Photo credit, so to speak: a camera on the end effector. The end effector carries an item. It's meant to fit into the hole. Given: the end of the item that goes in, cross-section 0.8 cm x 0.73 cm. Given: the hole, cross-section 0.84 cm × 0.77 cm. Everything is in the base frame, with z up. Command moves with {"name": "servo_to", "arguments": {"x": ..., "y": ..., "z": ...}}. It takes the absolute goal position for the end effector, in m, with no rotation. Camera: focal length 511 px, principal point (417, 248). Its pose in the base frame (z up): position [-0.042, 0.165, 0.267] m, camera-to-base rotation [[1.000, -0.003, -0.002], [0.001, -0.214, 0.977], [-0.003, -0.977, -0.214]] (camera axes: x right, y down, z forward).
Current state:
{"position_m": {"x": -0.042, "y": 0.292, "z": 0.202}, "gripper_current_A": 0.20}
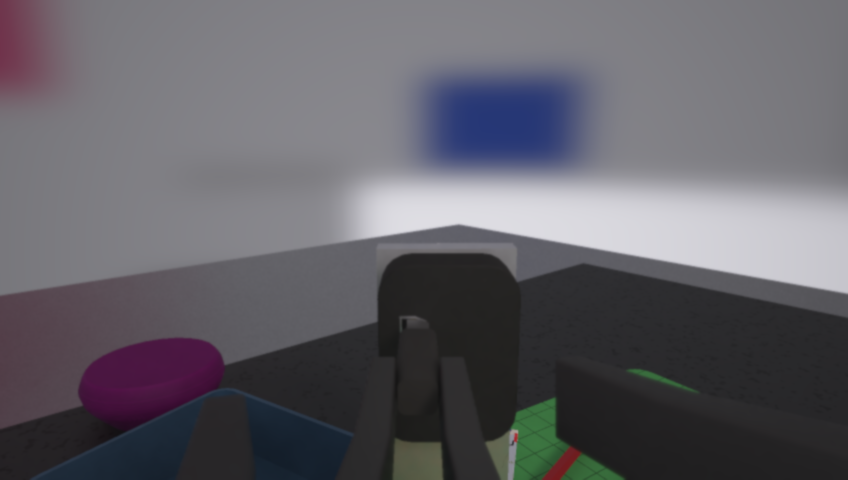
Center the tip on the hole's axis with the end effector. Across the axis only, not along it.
{"name": "servo_to", "arguments": {"x": -0.044, "y": 0.292, "z": 0.202}}
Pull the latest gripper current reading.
0.20 A
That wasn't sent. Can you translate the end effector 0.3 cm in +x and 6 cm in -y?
{"name": "servo_to", "arguments": {"x": -0.039, "y": 0.232, "z": 0.202}}
